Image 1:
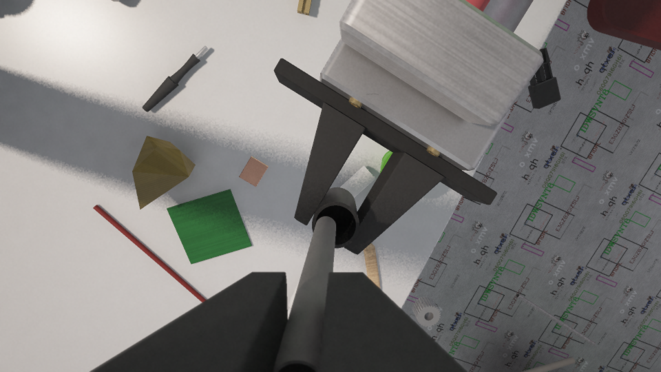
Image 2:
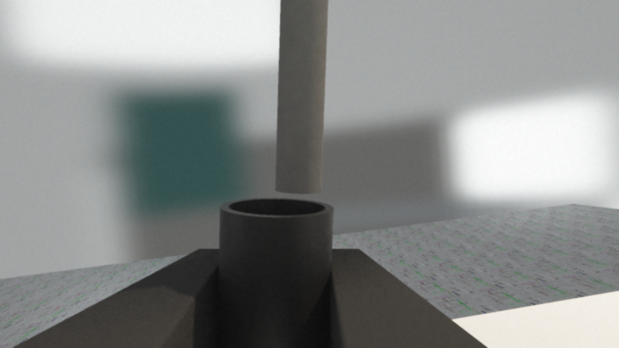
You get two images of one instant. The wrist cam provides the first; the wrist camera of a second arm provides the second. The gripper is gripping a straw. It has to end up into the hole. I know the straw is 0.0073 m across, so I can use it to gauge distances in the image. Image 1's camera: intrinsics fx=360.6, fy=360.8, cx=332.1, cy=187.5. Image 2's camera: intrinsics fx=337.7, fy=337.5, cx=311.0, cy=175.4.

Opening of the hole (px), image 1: (335, 225)
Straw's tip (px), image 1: (325, 226)
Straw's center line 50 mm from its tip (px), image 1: (315, 284)
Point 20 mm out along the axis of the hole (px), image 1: (334, 241)
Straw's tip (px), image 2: (298, 190)
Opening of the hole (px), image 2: (277, 206)
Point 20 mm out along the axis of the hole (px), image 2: (281, 73)
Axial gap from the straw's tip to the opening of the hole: 2.3 mm
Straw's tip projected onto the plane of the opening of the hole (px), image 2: (297, 205)
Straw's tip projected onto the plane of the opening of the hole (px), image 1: (326, 224)

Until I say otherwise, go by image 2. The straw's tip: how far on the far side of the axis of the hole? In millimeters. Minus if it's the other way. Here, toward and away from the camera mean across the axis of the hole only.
1.4

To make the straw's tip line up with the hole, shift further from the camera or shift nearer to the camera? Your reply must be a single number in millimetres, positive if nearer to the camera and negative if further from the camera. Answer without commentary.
1.4

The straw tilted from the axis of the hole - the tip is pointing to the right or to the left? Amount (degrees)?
0°
